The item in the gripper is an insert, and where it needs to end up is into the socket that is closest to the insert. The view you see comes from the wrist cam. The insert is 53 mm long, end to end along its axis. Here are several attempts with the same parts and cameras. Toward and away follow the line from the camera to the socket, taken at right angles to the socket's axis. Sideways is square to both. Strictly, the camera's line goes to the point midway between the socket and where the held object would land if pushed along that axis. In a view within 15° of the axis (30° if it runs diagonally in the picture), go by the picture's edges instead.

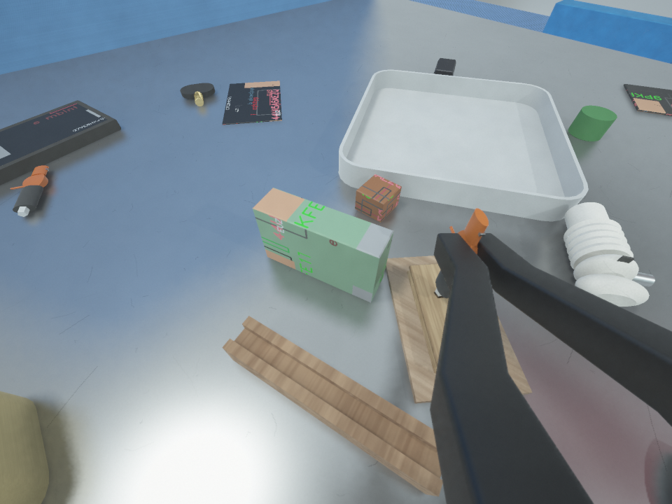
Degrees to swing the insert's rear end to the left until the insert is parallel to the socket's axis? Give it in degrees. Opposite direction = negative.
0
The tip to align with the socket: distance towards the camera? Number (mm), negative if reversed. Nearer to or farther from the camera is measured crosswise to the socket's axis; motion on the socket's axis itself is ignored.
0
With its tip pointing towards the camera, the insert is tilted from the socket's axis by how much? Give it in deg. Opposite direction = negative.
0
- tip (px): (440, 292)
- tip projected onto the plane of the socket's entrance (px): (439, 293)

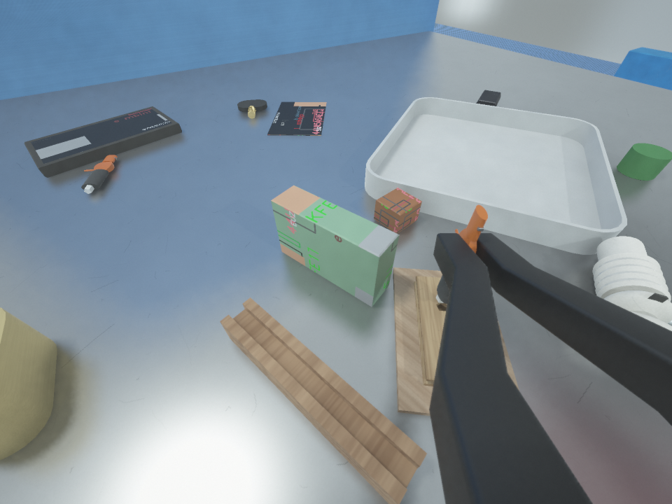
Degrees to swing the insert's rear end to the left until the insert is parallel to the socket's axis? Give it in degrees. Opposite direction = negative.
0
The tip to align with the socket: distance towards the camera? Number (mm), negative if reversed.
2
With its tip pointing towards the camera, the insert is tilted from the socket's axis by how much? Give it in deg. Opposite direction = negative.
3
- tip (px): (440, 299)
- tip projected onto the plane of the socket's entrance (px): (440, 301)

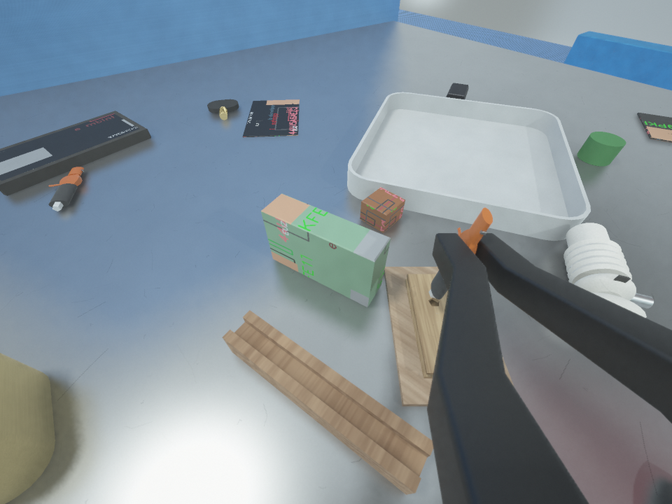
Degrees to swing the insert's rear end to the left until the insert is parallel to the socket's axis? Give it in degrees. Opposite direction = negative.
6
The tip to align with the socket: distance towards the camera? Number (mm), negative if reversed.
-1
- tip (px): (433, 294)
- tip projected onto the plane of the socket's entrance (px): (429, 302)

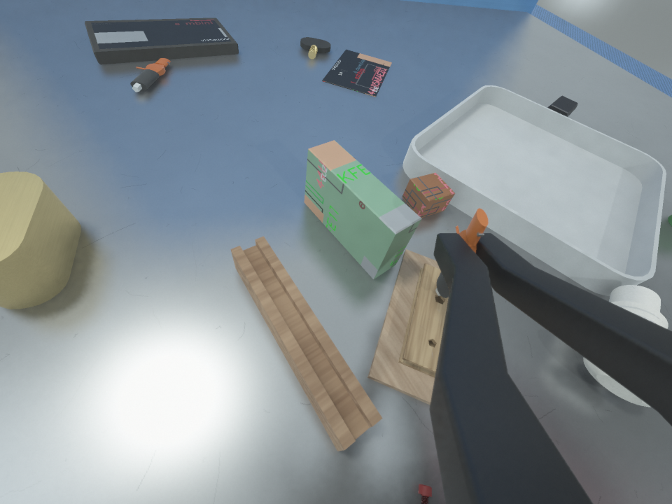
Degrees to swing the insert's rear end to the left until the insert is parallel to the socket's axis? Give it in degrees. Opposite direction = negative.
-7
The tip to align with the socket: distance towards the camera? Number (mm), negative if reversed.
2
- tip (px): (440, 292)
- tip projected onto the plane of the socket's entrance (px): (439, 293)

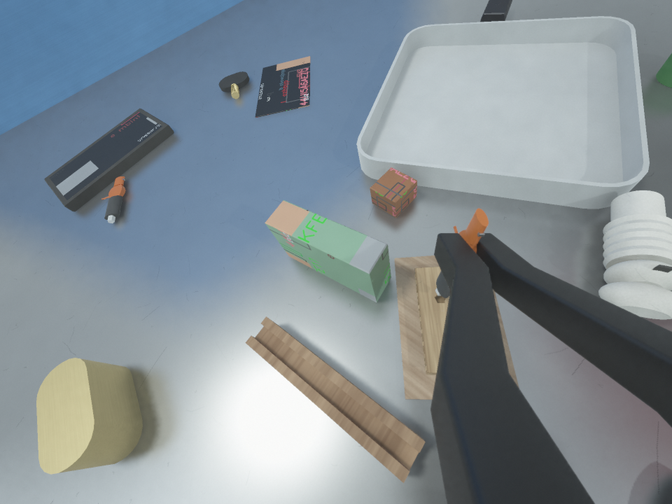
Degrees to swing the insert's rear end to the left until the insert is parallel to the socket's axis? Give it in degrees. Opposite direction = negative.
7
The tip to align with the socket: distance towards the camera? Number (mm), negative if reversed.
1
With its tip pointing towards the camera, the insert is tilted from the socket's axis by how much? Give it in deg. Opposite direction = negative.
13
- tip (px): (440, 292)
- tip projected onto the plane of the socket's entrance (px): (439, 296)

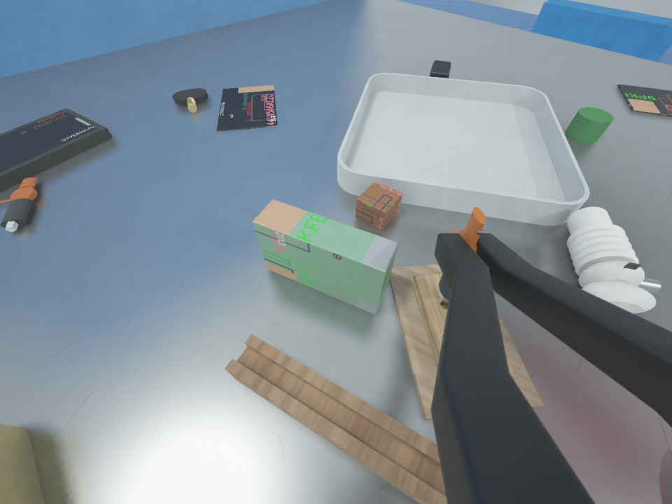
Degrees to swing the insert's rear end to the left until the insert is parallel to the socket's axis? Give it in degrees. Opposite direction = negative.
-3
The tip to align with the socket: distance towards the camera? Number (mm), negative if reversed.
3
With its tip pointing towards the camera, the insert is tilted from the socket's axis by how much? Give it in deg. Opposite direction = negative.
1
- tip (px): (443, 295)
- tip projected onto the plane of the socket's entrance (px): (442, 296)

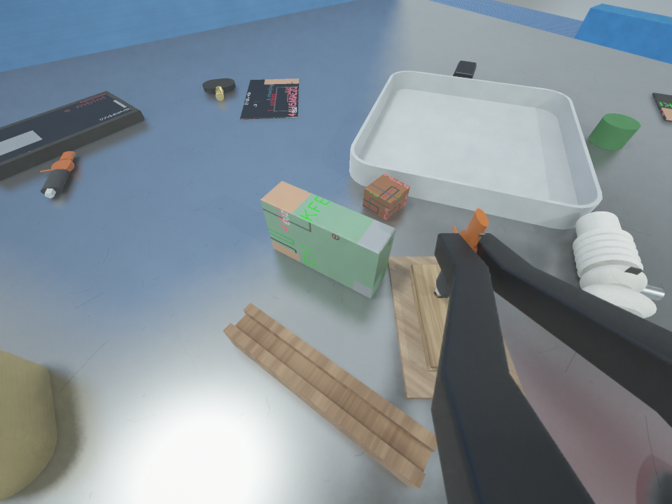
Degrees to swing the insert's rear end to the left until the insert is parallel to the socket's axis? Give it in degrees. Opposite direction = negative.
0
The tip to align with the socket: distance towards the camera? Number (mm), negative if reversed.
0
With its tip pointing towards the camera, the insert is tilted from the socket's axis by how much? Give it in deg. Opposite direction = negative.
0
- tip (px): (440, 292)
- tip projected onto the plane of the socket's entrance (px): (439, 293)

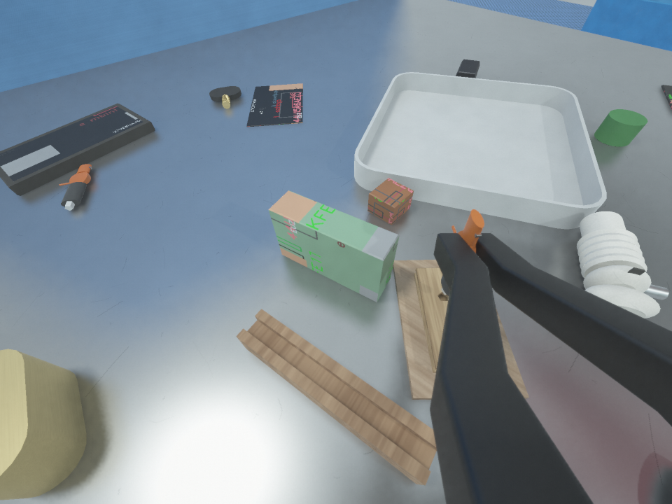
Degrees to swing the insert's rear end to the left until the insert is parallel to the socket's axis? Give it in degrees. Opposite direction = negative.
-2
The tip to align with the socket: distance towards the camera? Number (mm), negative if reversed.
0
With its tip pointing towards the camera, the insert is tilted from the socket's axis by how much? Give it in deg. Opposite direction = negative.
-3
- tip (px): (446, 290)
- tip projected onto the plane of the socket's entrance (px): (443, 296)
